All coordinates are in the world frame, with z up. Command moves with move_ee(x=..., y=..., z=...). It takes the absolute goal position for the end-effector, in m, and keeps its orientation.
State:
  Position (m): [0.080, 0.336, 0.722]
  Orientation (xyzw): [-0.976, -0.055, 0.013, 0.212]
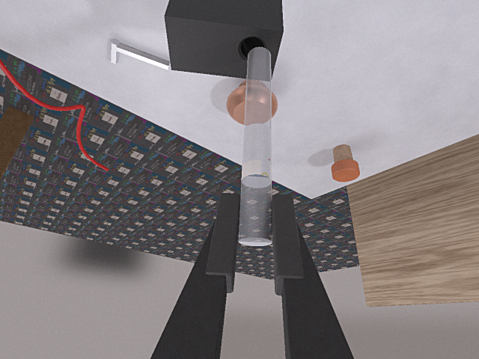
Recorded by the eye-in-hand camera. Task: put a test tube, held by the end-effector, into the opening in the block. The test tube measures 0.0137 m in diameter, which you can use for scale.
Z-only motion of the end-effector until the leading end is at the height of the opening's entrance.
move_ee(x=0.080, y=0.336, z=0.713)
